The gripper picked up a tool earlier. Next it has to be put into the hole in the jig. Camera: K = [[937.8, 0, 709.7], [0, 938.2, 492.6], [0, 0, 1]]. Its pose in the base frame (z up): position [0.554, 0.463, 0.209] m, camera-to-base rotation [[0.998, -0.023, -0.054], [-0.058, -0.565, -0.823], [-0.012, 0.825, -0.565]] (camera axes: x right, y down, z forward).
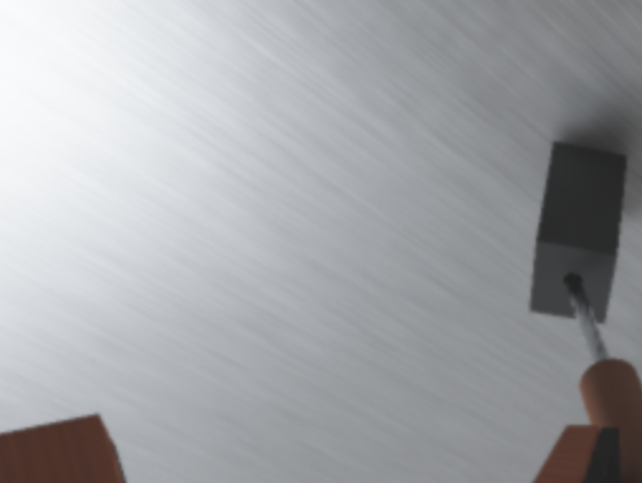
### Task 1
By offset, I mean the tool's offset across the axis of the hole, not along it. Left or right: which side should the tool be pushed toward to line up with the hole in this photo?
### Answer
right

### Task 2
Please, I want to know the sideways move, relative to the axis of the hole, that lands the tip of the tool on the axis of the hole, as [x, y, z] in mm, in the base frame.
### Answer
[0.3, -2.1, 0.0]

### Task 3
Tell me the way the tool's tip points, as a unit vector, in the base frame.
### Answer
[-0.31, -0.18, -0.93]

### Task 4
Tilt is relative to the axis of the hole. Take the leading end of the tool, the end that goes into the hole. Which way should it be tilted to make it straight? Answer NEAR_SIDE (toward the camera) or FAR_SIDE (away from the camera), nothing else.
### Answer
NEAR_SIDE

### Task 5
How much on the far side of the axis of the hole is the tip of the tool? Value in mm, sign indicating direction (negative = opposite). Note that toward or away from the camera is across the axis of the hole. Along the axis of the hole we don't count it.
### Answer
-2

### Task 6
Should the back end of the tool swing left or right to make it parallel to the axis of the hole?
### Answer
left

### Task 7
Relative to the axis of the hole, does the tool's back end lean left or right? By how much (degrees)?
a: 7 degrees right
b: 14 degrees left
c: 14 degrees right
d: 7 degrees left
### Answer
c

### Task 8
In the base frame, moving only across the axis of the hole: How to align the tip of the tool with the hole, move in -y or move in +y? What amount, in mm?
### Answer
2 mm -y

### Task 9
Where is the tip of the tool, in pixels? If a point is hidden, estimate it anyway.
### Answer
(569, 273)

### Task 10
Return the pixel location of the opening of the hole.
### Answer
(573, 280)

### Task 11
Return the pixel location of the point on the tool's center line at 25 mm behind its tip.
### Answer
(596, 348)

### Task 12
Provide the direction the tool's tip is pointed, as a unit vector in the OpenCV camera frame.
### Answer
[-0.28, -0.66, 0.69]

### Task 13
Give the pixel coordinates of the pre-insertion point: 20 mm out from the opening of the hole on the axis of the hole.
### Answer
(562, 360)

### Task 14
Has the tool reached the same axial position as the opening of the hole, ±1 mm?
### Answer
yes

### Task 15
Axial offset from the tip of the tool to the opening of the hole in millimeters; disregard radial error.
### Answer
0 mm

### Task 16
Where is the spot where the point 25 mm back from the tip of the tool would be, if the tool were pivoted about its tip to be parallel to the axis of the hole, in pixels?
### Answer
(555, 374)

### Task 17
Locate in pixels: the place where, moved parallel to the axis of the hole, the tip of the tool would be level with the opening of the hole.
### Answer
(569, 272)
